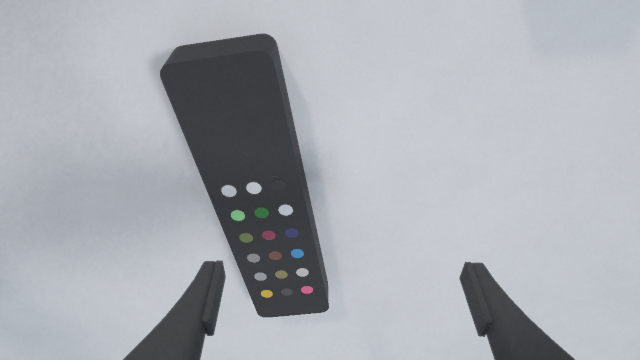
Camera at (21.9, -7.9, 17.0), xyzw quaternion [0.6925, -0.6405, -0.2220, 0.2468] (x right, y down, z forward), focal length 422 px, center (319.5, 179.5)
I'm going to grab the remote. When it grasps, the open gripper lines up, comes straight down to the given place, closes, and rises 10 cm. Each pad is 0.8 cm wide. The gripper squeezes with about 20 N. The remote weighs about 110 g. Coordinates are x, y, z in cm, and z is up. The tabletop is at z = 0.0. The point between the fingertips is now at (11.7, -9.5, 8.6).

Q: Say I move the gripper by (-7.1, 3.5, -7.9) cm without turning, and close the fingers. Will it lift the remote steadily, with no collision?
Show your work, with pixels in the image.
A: Open fingertips: (193, 235) and (325, 236)
Their height above the table: 0.7 cm
Way in: clear.
The fingers overlap it by 1.1 cm from their tips.
Width at the pads: 4.5 cm
Once gripped, the pads press on it about 5° from head-on.
Weight: about 110 g
Center of mass: (265, 206), 2.6 cm horizontally from the middle of where it's gripped
The pads can hold that.
Answer: Yes.
